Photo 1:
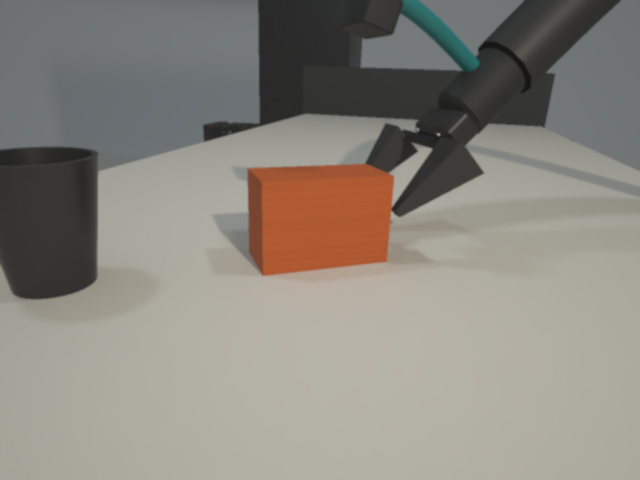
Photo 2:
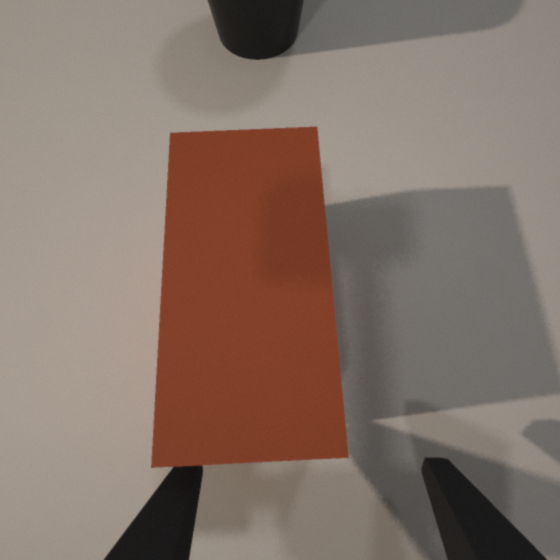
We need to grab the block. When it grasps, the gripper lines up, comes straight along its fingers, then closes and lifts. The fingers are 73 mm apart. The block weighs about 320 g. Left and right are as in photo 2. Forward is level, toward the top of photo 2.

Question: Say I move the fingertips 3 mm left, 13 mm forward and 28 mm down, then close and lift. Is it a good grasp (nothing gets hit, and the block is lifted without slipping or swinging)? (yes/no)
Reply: no
